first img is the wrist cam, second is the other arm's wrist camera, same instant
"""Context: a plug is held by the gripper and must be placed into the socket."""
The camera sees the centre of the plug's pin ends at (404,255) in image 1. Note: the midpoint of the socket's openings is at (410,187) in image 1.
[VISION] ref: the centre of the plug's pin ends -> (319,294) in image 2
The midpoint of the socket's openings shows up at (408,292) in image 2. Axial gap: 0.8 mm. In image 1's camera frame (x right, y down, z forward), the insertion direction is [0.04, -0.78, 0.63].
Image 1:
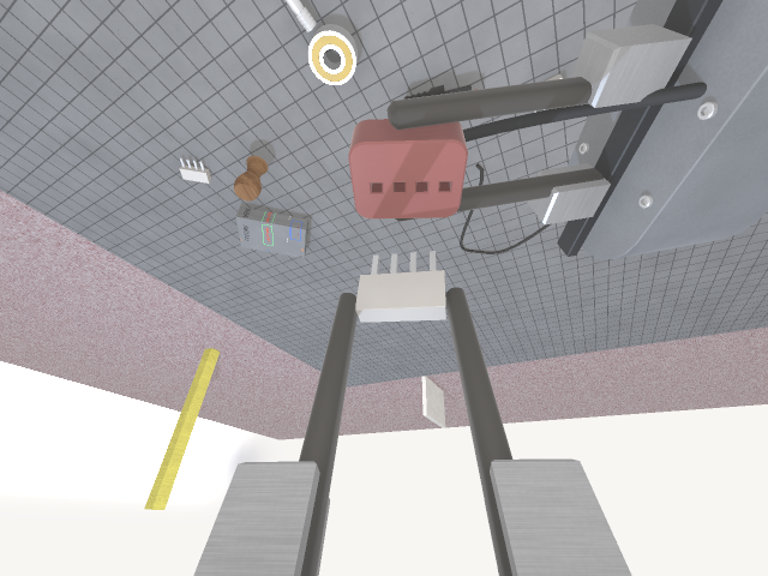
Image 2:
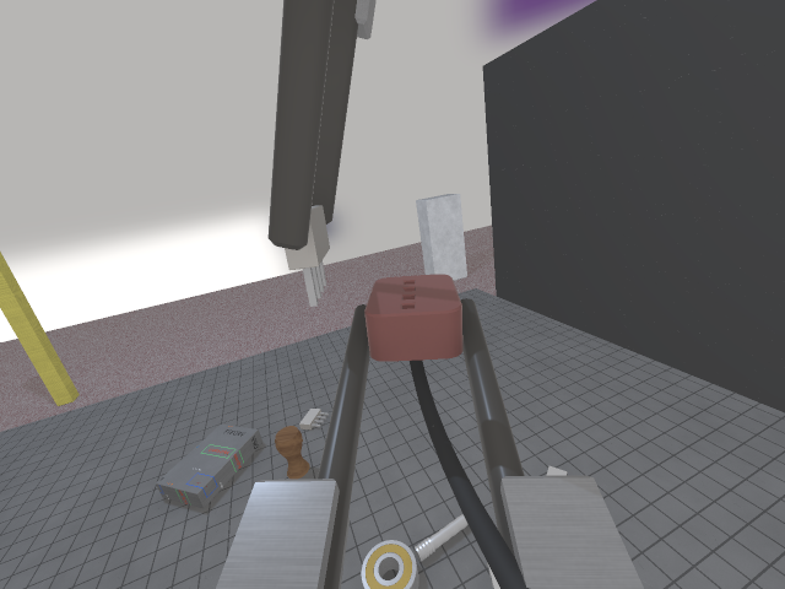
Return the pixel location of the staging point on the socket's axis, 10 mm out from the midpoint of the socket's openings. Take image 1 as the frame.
(411,205)
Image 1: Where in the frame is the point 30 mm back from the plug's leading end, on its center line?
(400,314)
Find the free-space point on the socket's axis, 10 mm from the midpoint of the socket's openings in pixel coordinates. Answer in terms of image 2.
(406,265)
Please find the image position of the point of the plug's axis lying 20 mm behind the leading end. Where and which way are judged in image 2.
(308,239)
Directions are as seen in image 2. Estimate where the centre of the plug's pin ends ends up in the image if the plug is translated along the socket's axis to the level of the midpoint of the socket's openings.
(319,296)
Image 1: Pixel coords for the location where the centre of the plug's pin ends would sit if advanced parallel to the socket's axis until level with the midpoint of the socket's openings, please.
(404,253)
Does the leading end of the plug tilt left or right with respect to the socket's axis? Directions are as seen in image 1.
right
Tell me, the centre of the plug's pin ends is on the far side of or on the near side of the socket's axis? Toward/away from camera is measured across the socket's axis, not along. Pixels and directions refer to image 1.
far side
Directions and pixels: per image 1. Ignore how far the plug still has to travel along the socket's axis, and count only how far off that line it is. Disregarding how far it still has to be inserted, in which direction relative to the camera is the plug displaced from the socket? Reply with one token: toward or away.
away
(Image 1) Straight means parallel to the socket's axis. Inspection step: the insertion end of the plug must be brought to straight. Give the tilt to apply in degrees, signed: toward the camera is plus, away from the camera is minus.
-2°
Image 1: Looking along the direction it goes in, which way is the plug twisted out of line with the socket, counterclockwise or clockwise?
It's twisted 8° counterclockwise out of line.
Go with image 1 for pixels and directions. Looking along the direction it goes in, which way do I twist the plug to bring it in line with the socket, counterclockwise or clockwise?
Twist it 8° clockwise.
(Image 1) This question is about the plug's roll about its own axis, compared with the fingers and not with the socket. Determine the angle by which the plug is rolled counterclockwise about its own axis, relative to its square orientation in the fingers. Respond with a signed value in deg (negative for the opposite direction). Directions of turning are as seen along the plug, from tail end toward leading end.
5
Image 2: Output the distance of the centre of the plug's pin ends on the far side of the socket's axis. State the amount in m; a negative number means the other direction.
0.0080
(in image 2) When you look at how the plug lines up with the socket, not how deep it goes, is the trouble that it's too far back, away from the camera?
Yes
